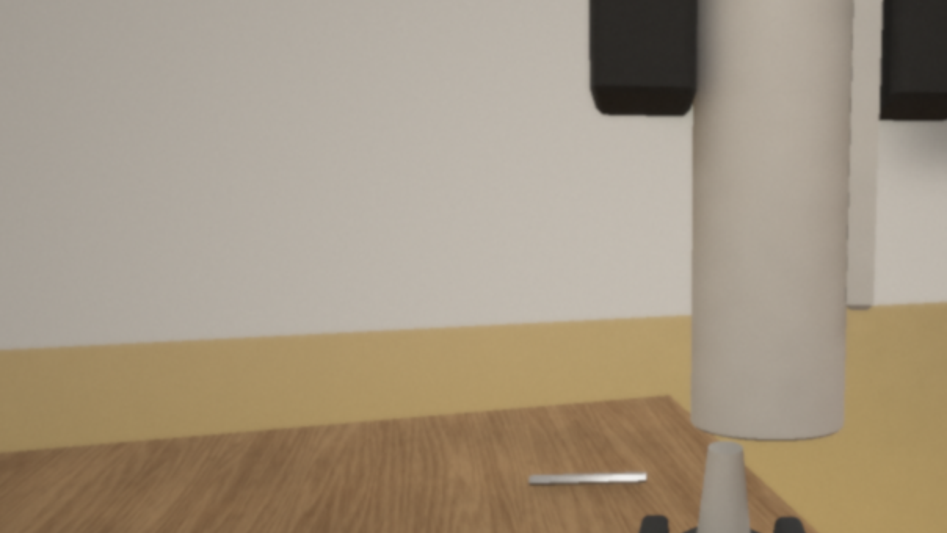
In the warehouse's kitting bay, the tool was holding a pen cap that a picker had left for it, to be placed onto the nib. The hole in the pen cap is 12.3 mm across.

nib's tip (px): [725, 447]
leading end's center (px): [766, 424]
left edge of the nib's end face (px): [708, 446]
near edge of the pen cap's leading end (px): [767, 442]
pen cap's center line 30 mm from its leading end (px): [771, 109]
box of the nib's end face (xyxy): [708, 441, 743, 454]
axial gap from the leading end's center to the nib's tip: 1.7 mm
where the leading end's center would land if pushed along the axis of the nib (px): [765, 440]
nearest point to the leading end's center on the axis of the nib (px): [726, 430]
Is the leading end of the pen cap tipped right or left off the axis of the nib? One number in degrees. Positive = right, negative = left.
+1.0
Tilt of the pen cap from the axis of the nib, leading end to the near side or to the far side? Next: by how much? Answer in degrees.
near side, 7.5°
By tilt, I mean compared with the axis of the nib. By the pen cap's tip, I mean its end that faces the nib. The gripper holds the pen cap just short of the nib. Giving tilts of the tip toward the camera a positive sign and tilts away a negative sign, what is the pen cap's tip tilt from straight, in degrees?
+7.5°
